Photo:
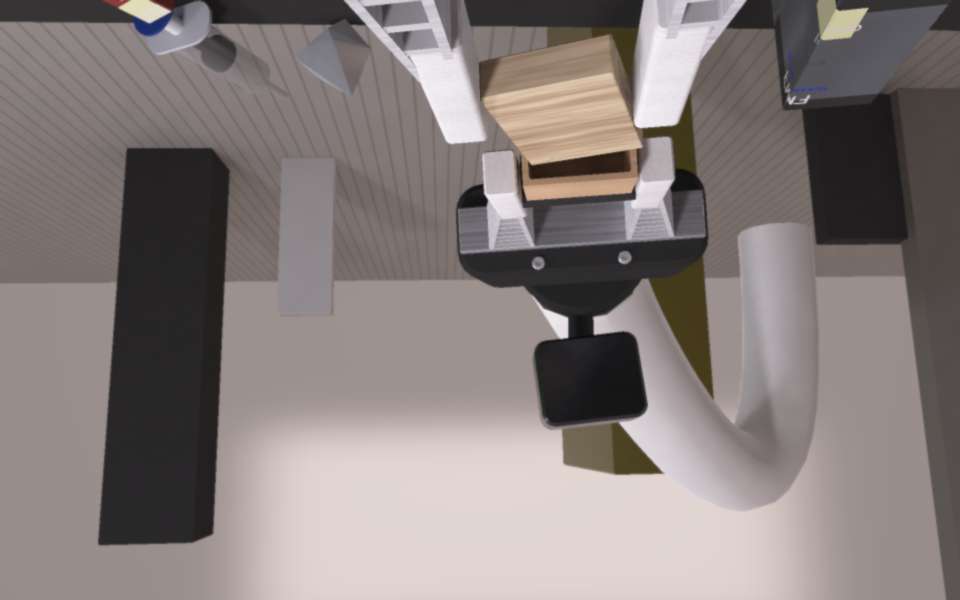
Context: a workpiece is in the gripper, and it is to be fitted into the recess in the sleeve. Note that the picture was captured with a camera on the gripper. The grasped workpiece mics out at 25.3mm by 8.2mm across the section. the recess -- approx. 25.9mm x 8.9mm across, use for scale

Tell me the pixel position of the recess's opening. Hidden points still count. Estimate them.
(578, 158)
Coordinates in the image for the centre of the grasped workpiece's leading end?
(585, 139)
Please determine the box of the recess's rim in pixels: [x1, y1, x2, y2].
[527, 137, 631, 179]
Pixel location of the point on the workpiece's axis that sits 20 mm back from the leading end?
(562, 100)
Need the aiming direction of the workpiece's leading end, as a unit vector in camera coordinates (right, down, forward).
[0.36, 0.20, 0.91]
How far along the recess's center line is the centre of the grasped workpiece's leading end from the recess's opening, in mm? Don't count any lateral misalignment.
Hard to tell from nearly end-on: probably 16 to 36 mm. A side view would settle it.
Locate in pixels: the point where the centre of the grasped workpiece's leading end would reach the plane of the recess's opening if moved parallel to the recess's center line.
(582, 164)
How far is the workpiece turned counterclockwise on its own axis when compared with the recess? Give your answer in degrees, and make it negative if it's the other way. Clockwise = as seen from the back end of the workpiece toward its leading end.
0.0
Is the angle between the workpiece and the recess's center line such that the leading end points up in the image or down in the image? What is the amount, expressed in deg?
8.9 deg down
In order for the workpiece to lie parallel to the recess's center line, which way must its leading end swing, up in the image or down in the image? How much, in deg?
8.9 deg up
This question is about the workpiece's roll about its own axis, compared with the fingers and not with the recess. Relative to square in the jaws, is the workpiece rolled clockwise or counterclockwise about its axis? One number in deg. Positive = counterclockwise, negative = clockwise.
-1.2
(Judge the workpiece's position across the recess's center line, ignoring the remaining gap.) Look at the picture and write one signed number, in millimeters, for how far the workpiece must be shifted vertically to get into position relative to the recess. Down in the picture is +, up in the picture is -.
-2 mm
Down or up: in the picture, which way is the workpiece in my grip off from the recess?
down
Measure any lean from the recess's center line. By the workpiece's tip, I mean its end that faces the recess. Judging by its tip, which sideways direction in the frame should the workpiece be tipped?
Left
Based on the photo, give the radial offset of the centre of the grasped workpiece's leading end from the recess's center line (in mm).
2
